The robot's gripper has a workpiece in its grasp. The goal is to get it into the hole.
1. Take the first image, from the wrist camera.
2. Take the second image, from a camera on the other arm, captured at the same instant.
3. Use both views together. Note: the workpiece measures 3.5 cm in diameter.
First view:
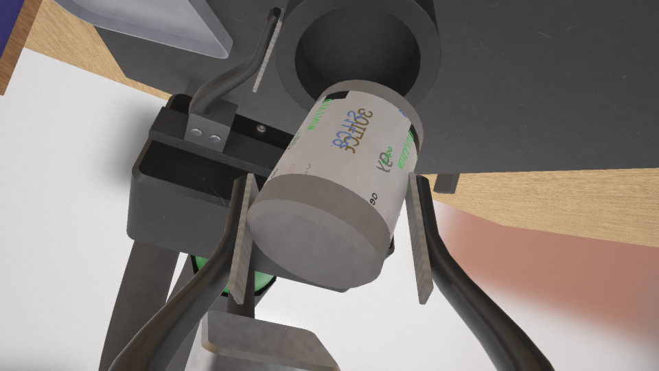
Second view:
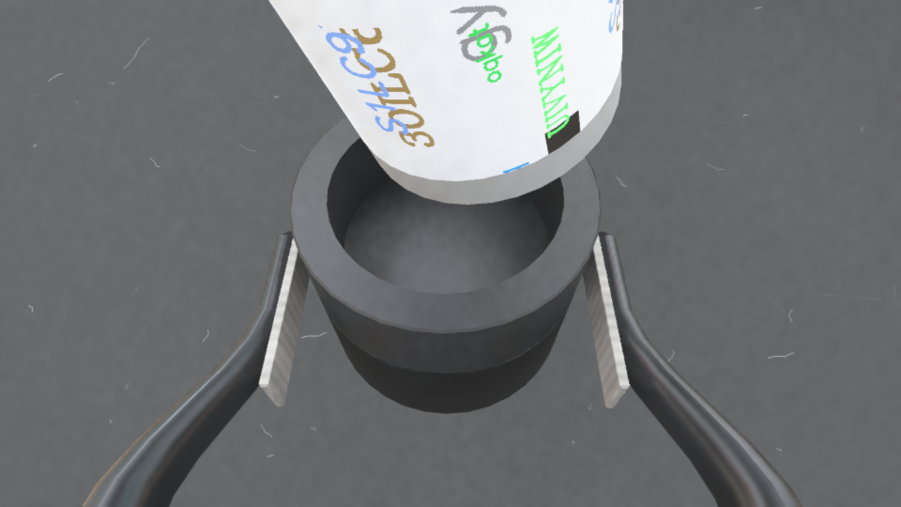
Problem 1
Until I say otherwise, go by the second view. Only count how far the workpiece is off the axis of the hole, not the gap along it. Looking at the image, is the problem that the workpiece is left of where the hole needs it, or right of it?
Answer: It's right of it.
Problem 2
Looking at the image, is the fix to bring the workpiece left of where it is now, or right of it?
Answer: The fix is to bring it left.
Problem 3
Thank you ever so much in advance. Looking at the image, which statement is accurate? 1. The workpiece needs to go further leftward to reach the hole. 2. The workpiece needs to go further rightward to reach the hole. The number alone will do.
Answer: 1
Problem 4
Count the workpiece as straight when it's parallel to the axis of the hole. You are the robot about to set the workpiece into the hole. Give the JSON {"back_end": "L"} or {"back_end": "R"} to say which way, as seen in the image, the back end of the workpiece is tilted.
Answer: {"back_end": "L"}
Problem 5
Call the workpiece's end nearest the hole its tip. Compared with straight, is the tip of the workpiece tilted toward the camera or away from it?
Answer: The tip is tilted 6.3° away from the camera.
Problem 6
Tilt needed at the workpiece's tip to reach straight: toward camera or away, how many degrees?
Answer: Toward, 6.3°
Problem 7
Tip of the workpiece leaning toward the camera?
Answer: No
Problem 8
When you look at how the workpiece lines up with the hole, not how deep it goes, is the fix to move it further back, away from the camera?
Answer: Yes
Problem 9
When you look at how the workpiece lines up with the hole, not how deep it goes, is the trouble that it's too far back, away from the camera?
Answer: No
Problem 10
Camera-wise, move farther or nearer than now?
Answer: Farther
